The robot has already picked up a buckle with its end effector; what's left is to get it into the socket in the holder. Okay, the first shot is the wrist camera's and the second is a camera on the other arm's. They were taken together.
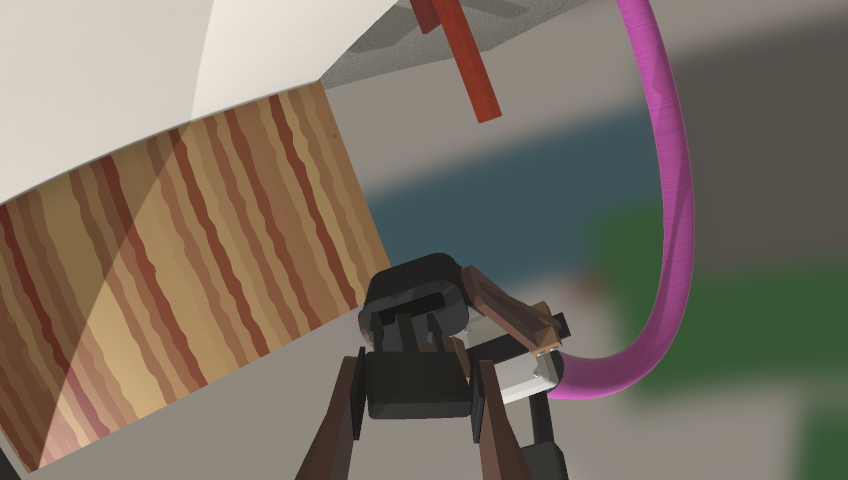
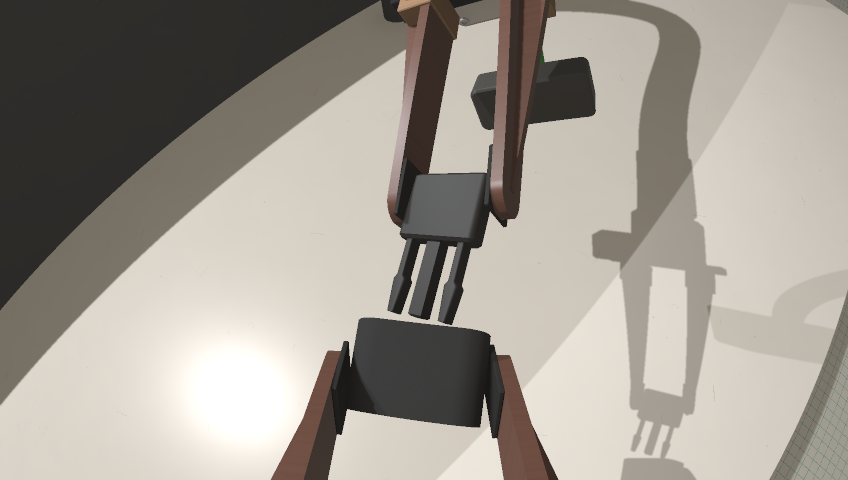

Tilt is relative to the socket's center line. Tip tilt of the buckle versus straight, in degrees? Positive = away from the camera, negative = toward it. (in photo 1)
-2°
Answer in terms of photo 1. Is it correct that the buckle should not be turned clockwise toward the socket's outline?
Yes
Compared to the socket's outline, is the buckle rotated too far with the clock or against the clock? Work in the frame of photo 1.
with
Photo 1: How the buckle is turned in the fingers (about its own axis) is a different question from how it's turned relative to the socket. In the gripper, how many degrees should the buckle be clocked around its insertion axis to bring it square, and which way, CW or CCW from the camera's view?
5° CCW
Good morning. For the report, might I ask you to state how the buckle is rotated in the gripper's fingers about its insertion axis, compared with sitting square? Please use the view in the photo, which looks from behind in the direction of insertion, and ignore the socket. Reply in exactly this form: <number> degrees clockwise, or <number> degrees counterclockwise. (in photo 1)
5 degrees clockwise
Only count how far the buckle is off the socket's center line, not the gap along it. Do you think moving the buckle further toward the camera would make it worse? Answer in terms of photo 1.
No
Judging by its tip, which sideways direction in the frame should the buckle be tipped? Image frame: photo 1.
Right
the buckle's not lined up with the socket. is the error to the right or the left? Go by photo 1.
to the left
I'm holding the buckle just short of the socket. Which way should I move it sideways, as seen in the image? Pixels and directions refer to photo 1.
Right.
